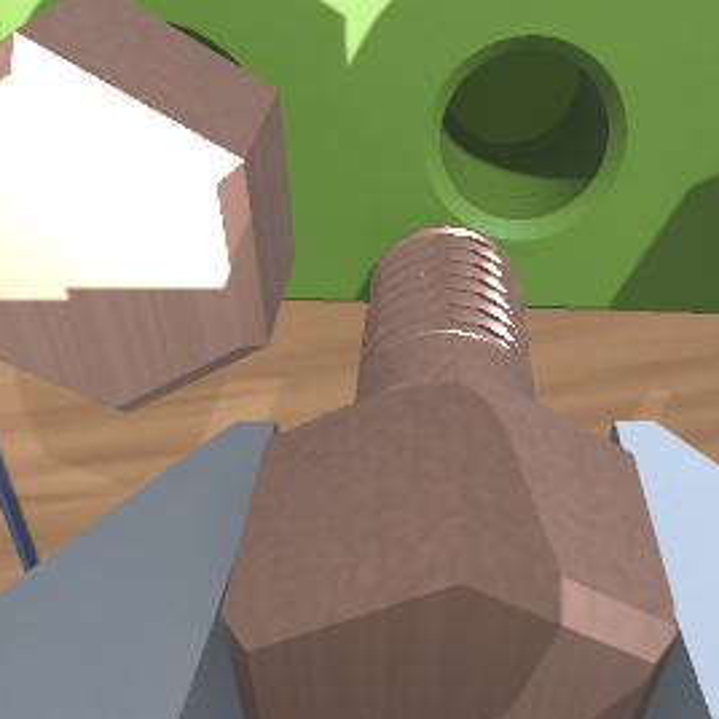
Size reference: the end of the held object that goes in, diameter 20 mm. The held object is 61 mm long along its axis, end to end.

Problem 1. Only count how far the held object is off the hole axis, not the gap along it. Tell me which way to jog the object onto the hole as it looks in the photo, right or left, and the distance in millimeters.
Right, 11 millimeters

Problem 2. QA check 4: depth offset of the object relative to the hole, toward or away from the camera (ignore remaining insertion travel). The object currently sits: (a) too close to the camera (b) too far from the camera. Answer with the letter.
b
